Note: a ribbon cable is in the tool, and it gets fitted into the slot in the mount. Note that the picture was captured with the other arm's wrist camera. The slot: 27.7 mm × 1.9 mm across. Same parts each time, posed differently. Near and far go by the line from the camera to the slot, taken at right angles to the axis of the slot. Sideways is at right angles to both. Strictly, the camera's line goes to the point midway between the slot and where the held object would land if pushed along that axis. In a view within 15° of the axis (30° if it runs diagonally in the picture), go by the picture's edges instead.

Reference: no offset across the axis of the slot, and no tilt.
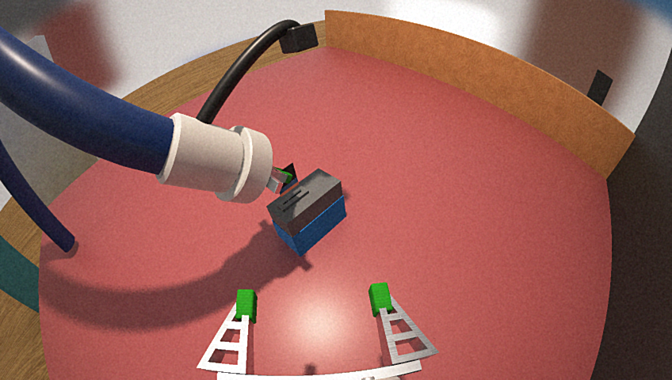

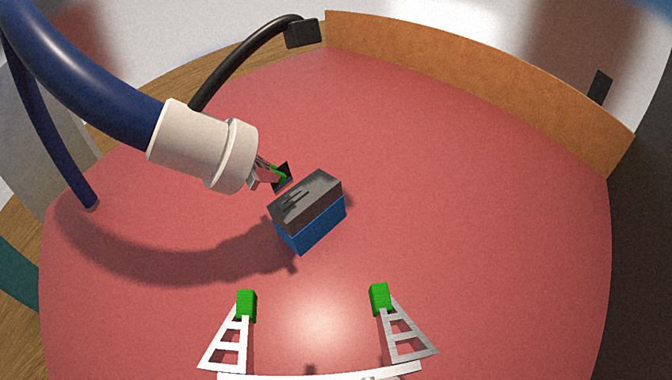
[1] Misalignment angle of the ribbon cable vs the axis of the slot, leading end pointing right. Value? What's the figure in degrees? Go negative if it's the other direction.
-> 1
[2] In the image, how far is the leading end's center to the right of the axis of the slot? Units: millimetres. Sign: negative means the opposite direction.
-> -4.9
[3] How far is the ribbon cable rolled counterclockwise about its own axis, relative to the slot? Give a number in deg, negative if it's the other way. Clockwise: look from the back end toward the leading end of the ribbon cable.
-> 1
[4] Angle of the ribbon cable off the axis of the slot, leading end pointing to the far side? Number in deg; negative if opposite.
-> 4
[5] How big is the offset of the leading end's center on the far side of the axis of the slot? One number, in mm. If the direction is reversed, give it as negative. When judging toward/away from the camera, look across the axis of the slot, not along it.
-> -2.2
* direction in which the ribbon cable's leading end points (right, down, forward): [0.10, 0.66, 0.75]
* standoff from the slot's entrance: 18.6 mm

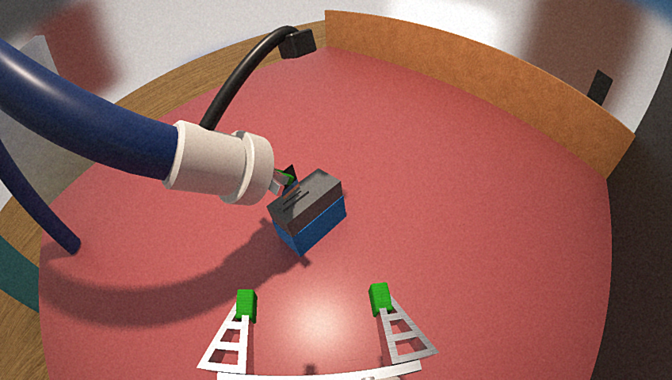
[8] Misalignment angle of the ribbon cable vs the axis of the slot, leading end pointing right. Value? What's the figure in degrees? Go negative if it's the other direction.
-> 1
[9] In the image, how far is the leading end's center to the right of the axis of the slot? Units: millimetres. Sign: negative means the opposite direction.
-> 1.3
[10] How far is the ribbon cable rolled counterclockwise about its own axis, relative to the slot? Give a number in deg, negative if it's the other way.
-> 8
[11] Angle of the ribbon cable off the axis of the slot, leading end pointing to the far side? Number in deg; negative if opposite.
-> -6
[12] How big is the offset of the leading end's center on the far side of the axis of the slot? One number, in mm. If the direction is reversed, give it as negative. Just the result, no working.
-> 2.7
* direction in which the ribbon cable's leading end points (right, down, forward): [0.16, 0.76, 0.63]
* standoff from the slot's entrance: 5.5 mm

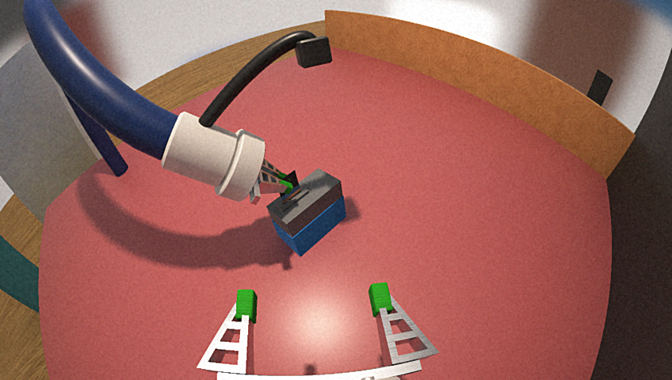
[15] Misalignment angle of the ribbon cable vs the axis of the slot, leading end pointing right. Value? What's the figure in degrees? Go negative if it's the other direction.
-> 0
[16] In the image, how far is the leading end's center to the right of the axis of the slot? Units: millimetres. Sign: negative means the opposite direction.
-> 0.0
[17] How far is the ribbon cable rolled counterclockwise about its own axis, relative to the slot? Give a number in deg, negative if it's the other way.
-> 0
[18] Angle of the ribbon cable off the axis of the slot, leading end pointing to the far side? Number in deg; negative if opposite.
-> 0
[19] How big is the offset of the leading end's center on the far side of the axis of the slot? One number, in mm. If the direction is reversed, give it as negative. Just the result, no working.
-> 0.0
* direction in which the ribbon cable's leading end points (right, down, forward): [0.10, 0.71, 0.70]
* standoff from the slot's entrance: 1.4 mm

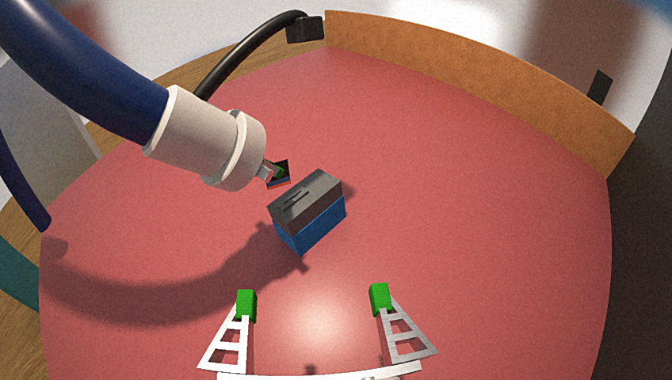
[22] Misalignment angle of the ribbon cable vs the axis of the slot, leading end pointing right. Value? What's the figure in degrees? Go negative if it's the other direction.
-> -7
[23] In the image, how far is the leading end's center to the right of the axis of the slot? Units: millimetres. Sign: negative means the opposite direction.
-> -9.7
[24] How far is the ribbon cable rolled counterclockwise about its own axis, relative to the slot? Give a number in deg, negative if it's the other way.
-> -20
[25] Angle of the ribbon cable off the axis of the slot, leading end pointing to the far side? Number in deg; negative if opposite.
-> -1
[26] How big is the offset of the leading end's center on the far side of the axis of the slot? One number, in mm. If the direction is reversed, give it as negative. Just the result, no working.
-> -4.0
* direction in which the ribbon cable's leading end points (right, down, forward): [0.00, 0.75, 0.66]
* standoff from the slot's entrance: 25.6 mm

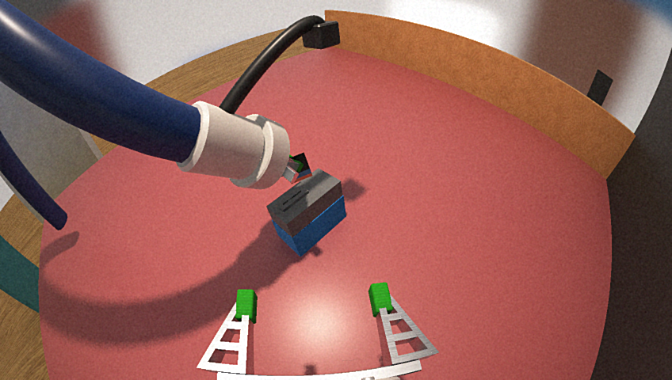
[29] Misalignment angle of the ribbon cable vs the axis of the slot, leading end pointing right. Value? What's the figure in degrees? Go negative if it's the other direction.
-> 6
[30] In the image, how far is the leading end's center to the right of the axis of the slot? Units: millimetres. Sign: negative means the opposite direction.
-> 16.8
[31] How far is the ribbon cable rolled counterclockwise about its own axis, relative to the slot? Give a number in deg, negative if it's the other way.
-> -27
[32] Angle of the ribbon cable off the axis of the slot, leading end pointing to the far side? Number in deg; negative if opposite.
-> -11
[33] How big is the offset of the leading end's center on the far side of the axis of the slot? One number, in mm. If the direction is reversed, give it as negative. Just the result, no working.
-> 10.6
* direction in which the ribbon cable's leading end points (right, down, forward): [0.26, 0.79, 0.56]
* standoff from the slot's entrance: 12.7 mm

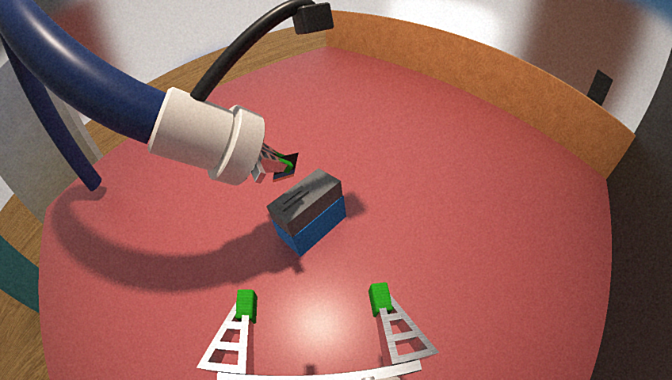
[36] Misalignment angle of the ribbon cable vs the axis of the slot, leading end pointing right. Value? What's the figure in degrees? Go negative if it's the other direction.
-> -21
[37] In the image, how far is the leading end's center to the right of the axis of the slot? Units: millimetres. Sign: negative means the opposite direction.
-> -3.0
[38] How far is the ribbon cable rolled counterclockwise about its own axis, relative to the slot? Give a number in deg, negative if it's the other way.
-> -5
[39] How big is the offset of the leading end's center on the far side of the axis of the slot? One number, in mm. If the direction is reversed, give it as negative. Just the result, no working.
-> -1.6
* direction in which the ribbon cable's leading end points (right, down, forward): [-0.27, 0.74, 0.62]
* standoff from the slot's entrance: 31.5 mm

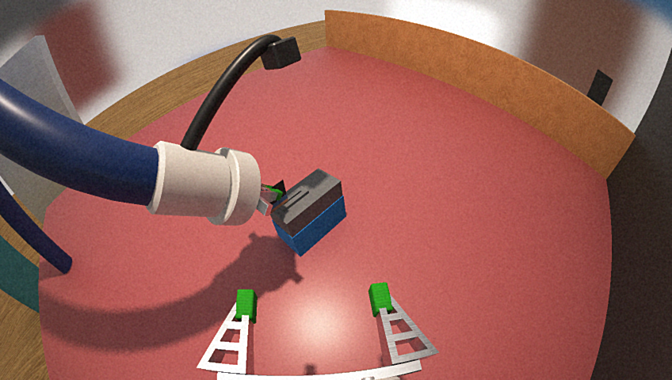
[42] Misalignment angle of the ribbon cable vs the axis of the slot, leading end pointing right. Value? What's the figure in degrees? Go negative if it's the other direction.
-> -4
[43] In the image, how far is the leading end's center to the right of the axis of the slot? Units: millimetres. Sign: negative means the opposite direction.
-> -17.6
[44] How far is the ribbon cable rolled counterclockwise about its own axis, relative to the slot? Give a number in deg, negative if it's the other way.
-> 3
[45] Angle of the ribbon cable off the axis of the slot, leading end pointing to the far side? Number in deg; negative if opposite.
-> 0
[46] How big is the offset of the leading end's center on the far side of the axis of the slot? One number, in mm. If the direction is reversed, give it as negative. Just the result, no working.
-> -9.4
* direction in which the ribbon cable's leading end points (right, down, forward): [0.04, 0.73, 0.68]
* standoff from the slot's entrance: 2.2 mm
